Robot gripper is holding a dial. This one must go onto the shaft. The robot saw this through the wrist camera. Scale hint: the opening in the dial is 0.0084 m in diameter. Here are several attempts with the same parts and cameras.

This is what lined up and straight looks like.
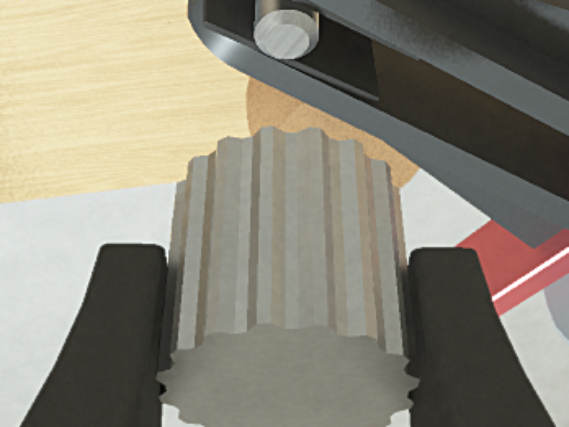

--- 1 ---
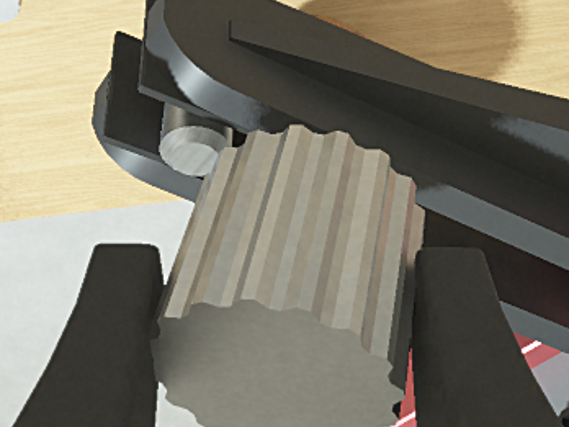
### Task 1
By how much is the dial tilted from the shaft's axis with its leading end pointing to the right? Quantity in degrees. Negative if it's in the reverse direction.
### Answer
11

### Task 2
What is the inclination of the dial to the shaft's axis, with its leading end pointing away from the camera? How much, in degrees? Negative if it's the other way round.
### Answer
5

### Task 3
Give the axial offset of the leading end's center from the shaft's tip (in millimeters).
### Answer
6.7 mm

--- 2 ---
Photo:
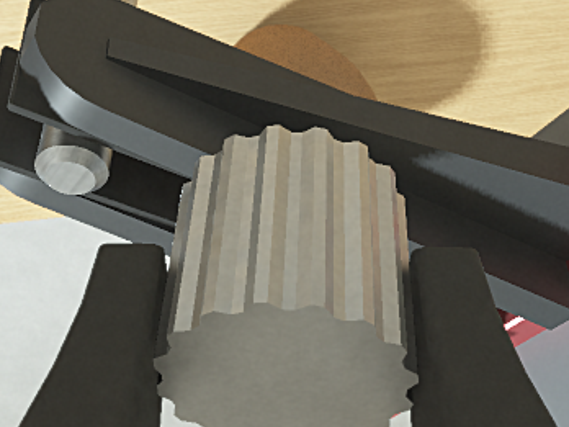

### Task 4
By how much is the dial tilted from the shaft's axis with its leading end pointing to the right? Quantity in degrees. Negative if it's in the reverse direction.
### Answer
3

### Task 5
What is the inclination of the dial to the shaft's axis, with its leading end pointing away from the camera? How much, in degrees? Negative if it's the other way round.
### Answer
5

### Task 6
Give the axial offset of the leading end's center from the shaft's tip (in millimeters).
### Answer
3.8 mm

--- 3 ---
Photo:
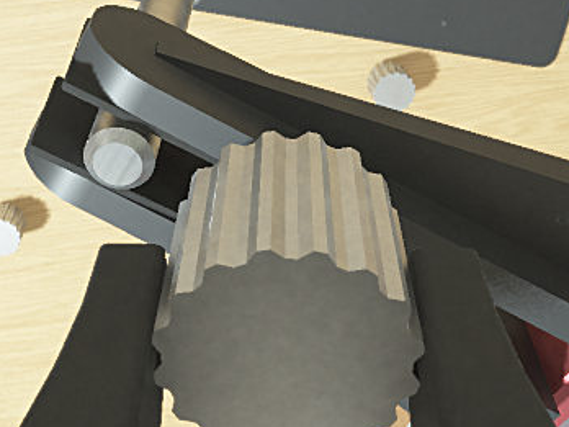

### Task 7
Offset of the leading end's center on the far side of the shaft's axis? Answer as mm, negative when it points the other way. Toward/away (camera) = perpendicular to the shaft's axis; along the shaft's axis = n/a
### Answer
1.0

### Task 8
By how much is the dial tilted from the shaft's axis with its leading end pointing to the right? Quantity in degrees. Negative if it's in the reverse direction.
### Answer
1

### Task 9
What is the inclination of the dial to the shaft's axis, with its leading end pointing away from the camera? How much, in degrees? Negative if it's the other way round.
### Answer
3

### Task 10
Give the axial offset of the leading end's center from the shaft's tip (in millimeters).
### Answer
6.3 mm

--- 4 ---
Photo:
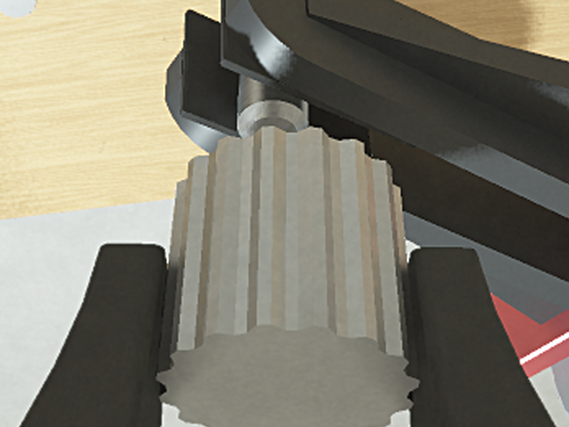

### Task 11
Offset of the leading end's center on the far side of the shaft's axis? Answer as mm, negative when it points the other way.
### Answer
0.2

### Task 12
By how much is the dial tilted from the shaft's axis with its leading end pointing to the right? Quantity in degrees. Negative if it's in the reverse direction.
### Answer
0

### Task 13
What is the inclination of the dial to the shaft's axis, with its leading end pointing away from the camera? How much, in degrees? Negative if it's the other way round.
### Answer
0

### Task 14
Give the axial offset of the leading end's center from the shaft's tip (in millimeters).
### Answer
9.7 mm

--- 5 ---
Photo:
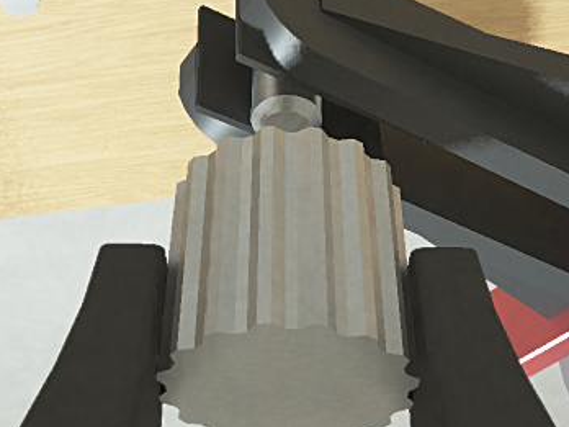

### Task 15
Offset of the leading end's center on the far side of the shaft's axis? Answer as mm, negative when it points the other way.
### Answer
0.0

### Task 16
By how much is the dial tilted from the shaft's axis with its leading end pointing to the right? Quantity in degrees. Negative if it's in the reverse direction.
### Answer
0

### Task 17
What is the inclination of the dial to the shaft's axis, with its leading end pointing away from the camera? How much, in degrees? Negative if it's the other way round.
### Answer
0

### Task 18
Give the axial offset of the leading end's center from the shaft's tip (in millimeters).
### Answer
10.8 mm

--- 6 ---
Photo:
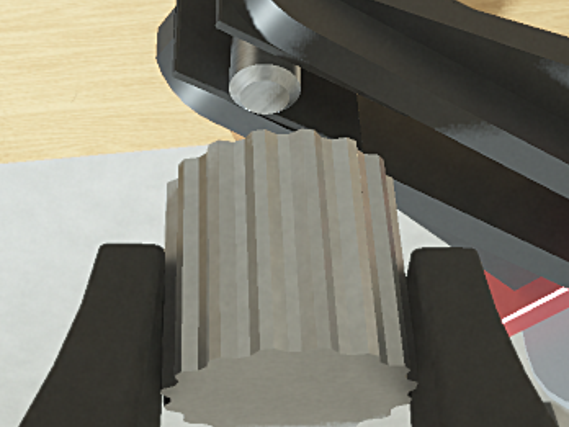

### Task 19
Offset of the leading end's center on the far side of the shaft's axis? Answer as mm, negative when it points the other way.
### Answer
0.9

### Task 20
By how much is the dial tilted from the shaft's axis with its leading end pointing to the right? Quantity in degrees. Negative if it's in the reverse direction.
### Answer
-3

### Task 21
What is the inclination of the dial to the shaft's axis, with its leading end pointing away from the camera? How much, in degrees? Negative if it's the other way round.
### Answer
-5

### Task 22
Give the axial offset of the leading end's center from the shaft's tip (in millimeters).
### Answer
12.8 mm

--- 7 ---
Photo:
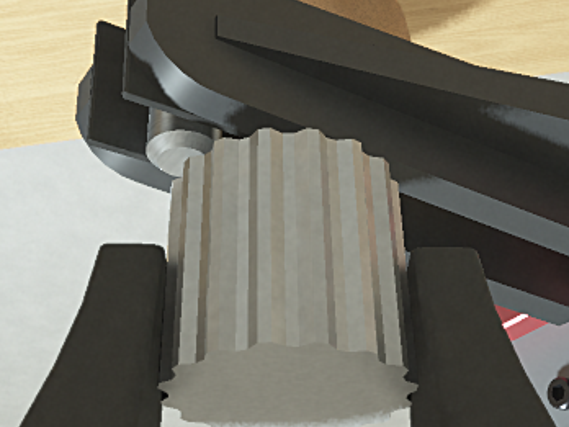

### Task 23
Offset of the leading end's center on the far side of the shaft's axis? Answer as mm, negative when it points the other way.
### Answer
-0.6

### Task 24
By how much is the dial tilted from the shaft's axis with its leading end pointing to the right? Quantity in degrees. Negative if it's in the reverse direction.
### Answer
0

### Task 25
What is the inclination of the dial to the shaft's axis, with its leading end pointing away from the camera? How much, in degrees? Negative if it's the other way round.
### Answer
0

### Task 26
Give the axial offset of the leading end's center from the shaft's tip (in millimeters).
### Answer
4.6 mm
